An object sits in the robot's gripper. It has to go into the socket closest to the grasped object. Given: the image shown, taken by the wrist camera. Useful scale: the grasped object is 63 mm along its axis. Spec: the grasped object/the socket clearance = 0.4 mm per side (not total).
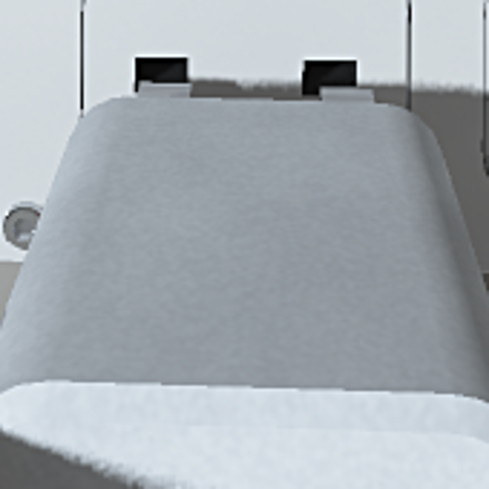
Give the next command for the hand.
Move the object 1.4 mm to the left and 1.0 mm away from the viewer. Then guide it straight in.
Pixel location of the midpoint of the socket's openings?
[245, 77]
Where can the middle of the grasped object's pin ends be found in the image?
[255, 100]
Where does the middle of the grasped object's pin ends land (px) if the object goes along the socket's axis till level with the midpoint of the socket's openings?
[256, 69]
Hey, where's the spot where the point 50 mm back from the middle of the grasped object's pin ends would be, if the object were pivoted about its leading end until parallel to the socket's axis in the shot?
[249, 379]
